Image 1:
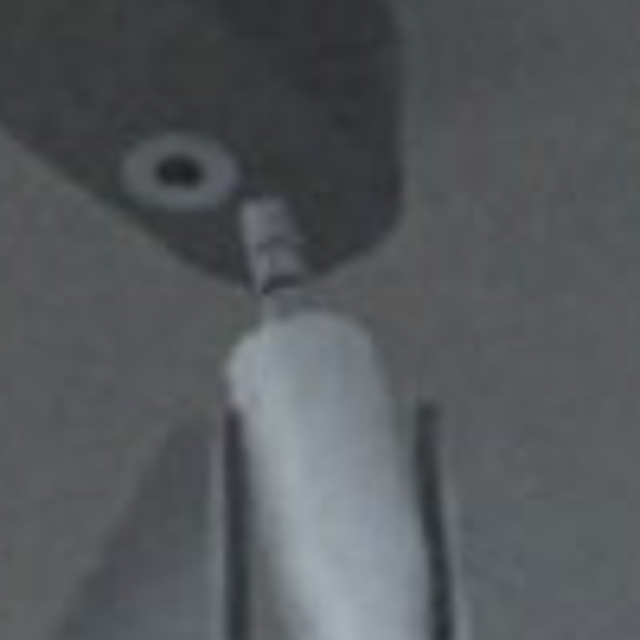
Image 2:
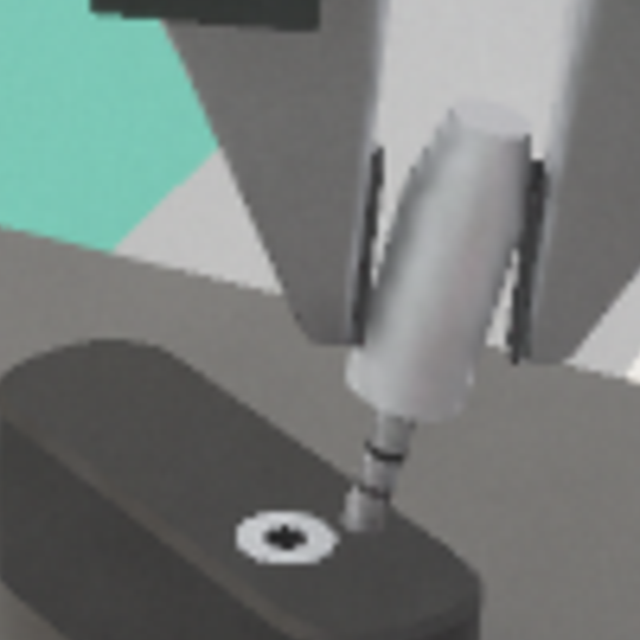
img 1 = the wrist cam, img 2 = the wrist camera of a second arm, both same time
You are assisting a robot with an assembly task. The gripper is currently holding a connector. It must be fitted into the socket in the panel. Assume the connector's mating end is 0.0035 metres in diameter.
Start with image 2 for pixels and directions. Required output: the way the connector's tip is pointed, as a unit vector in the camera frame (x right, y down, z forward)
[-0.22, 0.84, 0.49]

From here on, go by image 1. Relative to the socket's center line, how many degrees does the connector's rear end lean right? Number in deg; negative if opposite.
12

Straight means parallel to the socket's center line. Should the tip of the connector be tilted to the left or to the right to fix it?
The tip should be tilted to the right.

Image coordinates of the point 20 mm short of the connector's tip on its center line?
(316, 430)

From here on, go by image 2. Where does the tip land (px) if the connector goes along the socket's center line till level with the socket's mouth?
(358, 551)

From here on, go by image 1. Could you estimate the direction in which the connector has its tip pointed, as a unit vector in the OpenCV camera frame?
[-0.20, -0.75, 0.64]

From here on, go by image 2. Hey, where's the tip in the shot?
(360, 528)

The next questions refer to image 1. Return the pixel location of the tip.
(263, 208)

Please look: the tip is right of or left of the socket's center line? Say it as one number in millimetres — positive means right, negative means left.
6.4

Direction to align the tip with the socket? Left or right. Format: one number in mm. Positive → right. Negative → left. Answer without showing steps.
-6.4

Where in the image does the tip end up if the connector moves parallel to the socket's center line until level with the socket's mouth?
(264, 186)

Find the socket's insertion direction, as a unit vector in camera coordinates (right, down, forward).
[0.02, -0.77, 0.64]

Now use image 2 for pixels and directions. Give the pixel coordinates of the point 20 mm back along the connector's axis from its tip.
(425, 325)

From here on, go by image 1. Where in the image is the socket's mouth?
(179, 172)

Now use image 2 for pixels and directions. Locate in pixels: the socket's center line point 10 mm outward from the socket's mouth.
(289, 436)

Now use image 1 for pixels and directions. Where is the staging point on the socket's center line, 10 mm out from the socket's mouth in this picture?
(170, 279)

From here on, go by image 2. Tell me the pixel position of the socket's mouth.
(285, 538)
